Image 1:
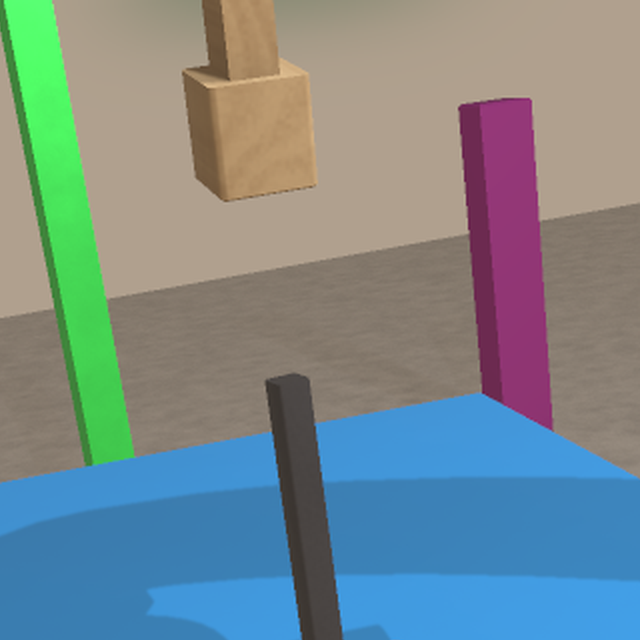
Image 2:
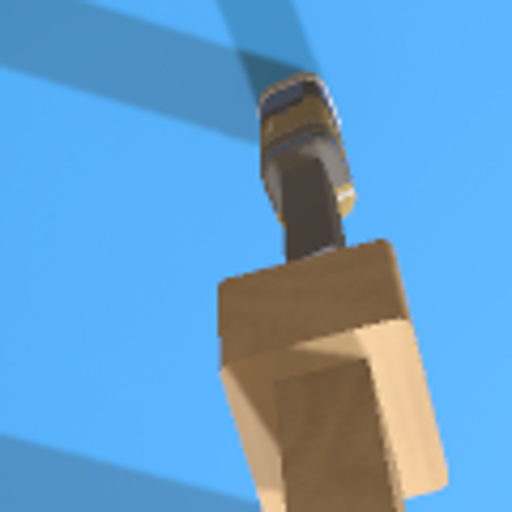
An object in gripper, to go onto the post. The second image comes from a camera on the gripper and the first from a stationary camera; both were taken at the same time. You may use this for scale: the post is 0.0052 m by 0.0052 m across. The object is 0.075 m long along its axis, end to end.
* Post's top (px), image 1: [286, 378]
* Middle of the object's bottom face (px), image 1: [255, 182]
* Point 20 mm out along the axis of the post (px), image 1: [268, 241]
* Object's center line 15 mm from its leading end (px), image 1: [244, 71]
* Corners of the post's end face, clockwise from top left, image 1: [263, 379], [294, 372], [310, 377], [278, 385]
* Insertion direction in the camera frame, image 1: [0.10, 0.92, 0.38]
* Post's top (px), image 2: [321, 281]
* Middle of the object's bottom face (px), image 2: [324, 340]
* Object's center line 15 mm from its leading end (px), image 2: [337, 427]
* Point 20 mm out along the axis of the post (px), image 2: [328, 336]
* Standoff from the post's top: 28.1 mm
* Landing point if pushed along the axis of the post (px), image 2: [315, 262]
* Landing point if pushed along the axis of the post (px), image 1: [282, 376]

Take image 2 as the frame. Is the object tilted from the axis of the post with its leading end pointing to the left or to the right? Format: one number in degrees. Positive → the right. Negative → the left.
-1

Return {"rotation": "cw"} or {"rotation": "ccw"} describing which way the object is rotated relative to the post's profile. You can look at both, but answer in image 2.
{"rotation": "cw"}

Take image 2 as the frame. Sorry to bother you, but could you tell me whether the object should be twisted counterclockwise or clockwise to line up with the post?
Counterclockwise

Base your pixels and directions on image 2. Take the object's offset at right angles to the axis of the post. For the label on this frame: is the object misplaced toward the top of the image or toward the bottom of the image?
Top

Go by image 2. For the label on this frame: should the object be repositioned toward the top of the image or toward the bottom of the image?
Bottom

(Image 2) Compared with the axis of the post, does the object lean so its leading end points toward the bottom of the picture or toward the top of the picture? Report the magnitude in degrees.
10 degrees up
